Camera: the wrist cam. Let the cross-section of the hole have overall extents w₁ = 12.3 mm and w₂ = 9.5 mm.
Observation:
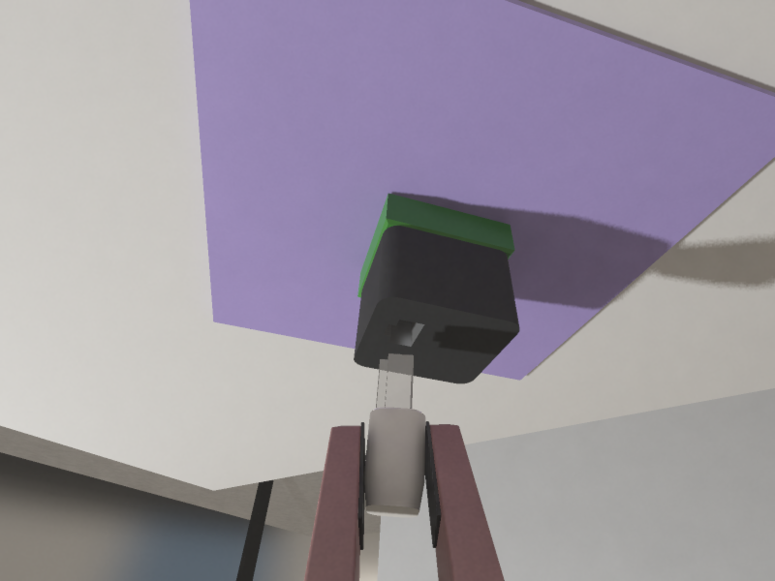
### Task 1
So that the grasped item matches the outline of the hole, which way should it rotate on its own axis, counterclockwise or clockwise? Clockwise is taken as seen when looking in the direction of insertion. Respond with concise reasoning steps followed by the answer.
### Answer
Across its tip, its midline runs from [384, 363] to [416, 365]
Matched to the hole, that would run from [384, 361] to [415, 366]
So it's rolled about 15° counterclockwise
Answer: clockwise
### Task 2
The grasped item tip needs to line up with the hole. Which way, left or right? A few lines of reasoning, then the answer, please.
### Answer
Tip at [400, 364], hole at [405, 333]
Gap along the axis ≈ 10.5 mm
Pushed straight in, it lands at [401, 331]
Its miss has a component of 4.0 px left
Scale that way ≈ 3.49 px/mm
Offset = 4.0 / 3.49 = 1.1 mm
Answer: right
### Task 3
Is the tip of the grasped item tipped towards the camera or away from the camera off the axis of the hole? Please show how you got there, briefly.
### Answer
Tip at [400, 364]
30 mm back along its center line: [393, 482]
If it were straight, that would be at [395, 481]
The difference has a component of 1.5 px away from the camera
At about 1.27 px/mm, that's 1.5 / 1.27 = 1.2 mm
Its back end leans asin(1.2 / 30) = 2° that way, so its tip points towards the camera
Answer: towards
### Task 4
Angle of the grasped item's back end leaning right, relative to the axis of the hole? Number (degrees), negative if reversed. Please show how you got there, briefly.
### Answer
Tip at [400, 364]
30 mm back along its center line: [393, 482]
If it were straight, that would be at [395, 481]
The difference has a component of 1.7 px left
At about 4.41 px/mm, that's 1.7 / 4.41 = 0.4 mm
Its back end leans asin(0.4 / 30) = 1° that way, so its tip points right
Answer: -1
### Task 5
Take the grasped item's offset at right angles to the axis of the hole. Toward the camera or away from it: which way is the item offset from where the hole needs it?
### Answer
Toward
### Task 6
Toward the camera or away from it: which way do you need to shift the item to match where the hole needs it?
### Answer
Away
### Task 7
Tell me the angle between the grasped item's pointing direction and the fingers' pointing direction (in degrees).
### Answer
19 deg
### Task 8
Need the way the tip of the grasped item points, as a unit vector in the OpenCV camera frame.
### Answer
[0.07, -0.80, 0.60]
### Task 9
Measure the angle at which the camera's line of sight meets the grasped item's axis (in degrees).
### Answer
63 deg
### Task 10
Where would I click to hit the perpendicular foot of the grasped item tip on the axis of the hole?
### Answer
[404, 366]
